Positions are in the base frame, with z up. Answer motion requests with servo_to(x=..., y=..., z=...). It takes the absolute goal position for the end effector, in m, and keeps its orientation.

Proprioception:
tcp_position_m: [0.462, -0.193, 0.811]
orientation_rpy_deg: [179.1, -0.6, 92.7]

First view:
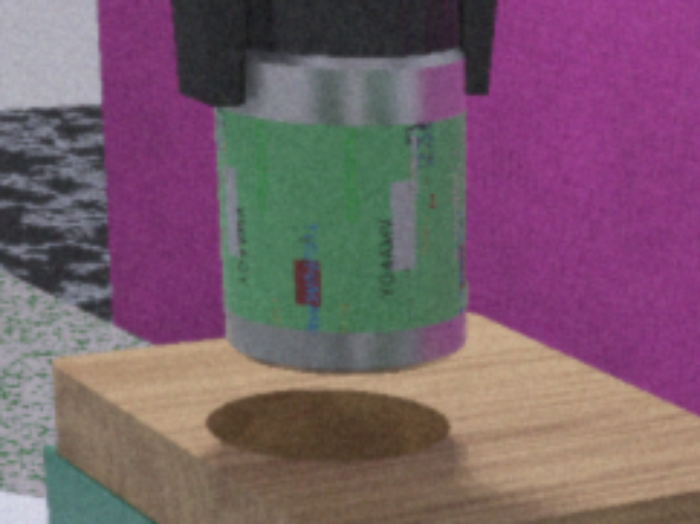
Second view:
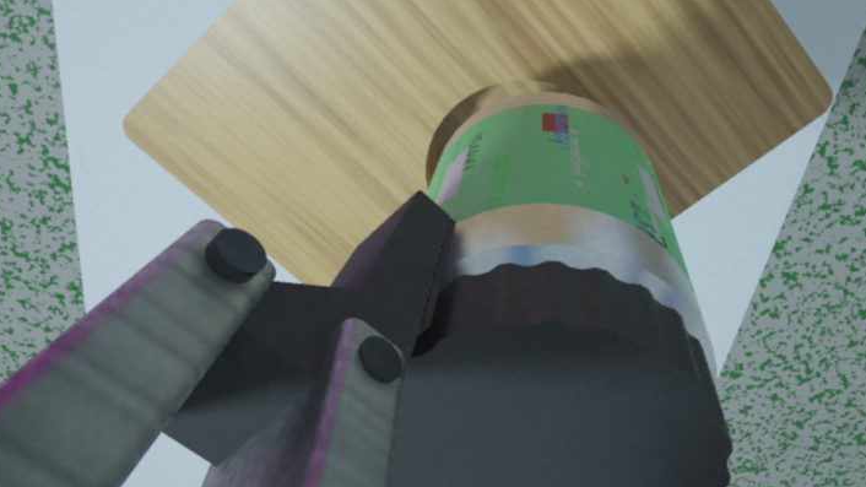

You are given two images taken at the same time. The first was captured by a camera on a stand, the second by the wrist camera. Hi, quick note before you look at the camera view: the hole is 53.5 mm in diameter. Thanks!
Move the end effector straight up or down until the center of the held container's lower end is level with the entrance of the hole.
servo_to(x=0.462, y=-0.193, z=0.791)
